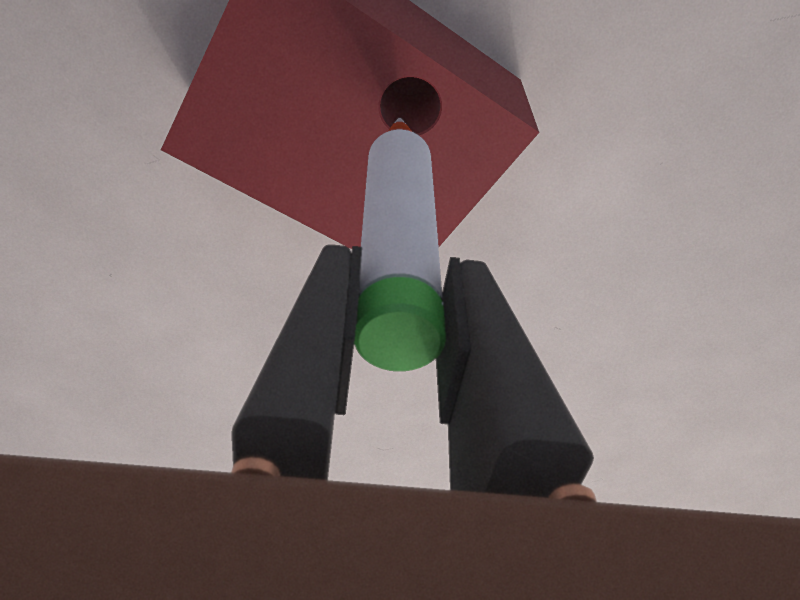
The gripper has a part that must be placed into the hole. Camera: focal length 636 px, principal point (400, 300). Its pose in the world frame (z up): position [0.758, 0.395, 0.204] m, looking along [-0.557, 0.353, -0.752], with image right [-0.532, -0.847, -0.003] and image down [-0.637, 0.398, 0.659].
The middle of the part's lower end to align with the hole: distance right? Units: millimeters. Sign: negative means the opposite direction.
2.9

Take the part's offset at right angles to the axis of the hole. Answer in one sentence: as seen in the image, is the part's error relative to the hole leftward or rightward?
Its error is leftward.

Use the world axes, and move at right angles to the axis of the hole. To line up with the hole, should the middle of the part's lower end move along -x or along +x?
+x

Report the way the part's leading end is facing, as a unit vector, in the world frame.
[-0.03, 0.02, -1.00]

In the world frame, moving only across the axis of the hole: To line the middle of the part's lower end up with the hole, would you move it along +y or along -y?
-y

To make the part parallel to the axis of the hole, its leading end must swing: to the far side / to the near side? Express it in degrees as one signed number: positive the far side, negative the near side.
-2

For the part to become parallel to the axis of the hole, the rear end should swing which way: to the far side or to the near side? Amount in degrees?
2 deg to the far side

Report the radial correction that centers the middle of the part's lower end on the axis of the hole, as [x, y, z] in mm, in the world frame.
[1.1, -4.1, 0.0]

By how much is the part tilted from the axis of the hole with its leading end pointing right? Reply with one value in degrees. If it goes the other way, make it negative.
0

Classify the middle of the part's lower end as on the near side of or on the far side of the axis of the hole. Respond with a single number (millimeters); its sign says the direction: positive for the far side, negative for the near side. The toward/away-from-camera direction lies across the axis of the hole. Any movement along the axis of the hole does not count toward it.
3.1

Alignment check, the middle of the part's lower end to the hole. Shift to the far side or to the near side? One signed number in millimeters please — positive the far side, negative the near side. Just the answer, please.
-3.1

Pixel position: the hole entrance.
(410, 107)

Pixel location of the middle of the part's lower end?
(399, 120)

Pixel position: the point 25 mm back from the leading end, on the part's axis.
(399, 162)

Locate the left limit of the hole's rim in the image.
(380, 107)

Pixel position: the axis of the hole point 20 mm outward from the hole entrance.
(411, 141)

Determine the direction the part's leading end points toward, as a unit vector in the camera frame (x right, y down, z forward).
[0.00, -0.63, 0.78]

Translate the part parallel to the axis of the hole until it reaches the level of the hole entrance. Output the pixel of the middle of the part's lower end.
(399, 118)
